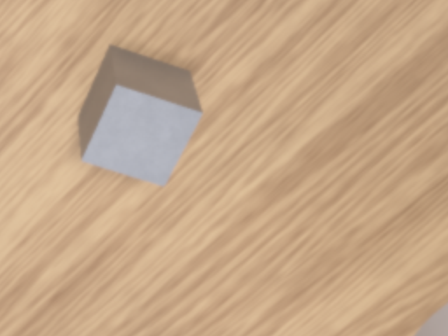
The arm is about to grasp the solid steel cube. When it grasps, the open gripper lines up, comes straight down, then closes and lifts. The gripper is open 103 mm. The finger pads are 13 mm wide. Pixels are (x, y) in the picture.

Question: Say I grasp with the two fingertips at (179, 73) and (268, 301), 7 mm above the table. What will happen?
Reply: A finger hits the solid steel cube on the way in.
